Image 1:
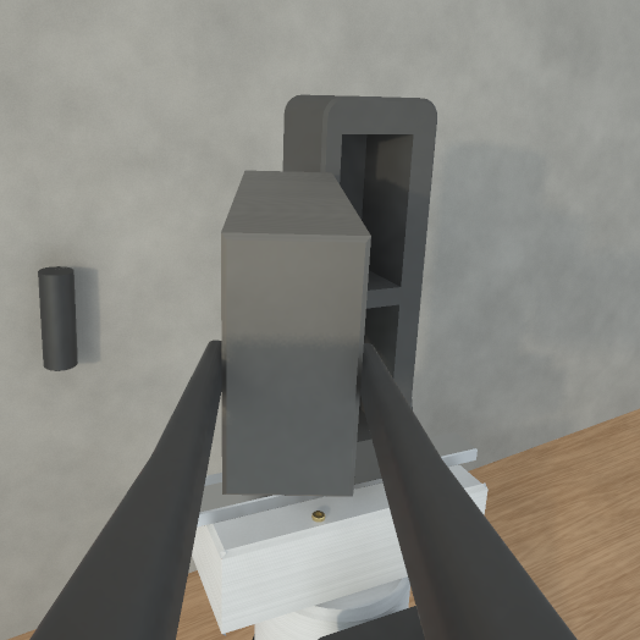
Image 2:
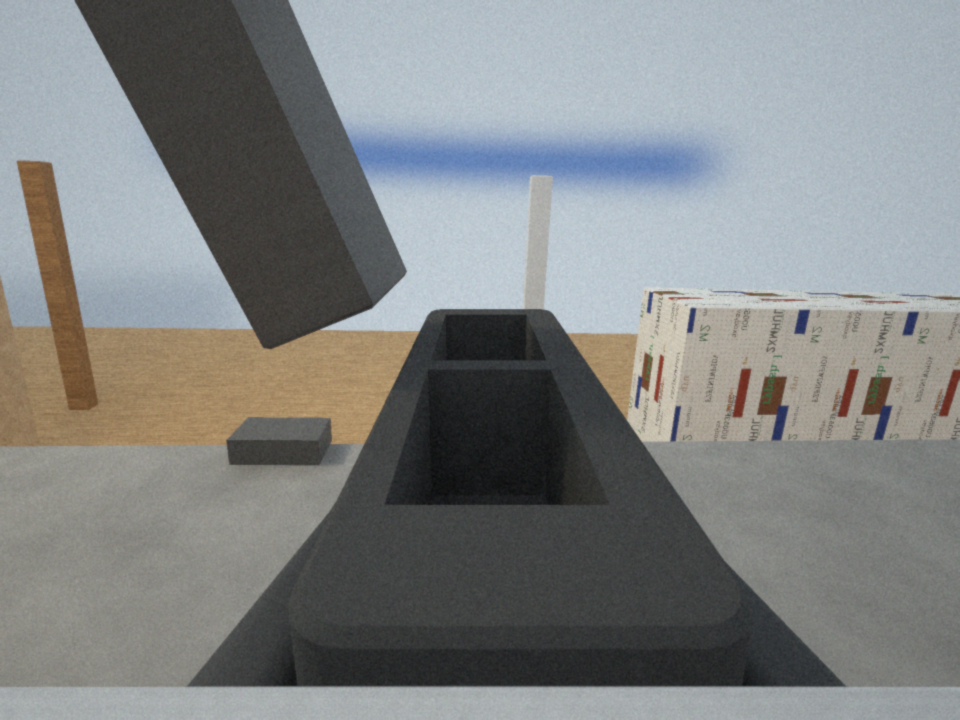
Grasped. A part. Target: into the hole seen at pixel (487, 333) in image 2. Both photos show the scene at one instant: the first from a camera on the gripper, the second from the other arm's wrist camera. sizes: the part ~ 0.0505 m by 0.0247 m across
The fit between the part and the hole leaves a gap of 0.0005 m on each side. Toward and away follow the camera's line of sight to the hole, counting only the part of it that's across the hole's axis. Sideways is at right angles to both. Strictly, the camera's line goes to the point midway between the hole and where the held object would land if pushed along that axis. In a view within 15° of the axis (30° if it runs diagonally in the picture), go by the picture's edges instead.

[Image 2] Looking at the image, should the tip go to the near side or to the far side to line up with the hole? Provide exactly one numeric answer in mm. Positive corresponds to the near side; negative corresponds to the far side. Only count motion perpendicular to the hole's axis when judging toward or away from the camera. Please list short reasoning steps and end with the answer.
Image 2: tip at (349, 306), hole at (487, 333)
Image 1: tip at (286, 256), hole at (373, 215)
Let g be the gap along the axis, d the offset away from image 2's camera, and s the offset to the right in image 2
s ≈ -35.2 mm
In image 2 it looks 6.7 mm out along the axis: 0.97 g + 0.23 d + 0.03 s = 6.7
In image 1 it looks 20.2 mm across the axis (down is positive): -0.9 d - 0.45 s = 20.2
Solving: g = 9.1 mm, d = -4.8 mm
=> -4.8

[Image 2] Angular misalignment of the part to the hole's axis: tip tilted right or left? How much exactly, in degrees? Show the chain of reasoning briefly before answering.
Tip at (349, 306)
50 mm back along its center line: (250, 100)
If it were straight, that would be at (333, 82)
The difference has a component of 86.1 px left
At about 4.66 px/mm, that's 86.1 / 4.66 = 18.5 mm
Its back end leans asin(18.5 / 50) = 22° that way, so its tip points right
=> 22° right
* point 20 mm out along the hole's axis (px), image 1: (407, 227)
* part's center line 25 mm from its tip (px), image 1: (287, 281)
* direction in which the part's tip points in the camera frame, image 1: [-0.01, -0.30, 0.95]
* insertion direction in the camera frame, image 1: [-0.38, -0.28, 0.88]
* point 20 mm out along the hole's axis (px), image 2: (487, 258)
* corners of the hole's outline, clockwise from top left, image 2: (445, 314), (526, 314), (546, 360), (430, 360)
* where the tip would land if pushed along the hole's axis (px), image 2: (352, 341)
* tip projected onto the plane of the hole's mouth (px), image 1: (274, 249)

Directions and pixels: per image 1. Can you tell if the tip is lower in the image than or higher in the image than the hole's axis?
lower
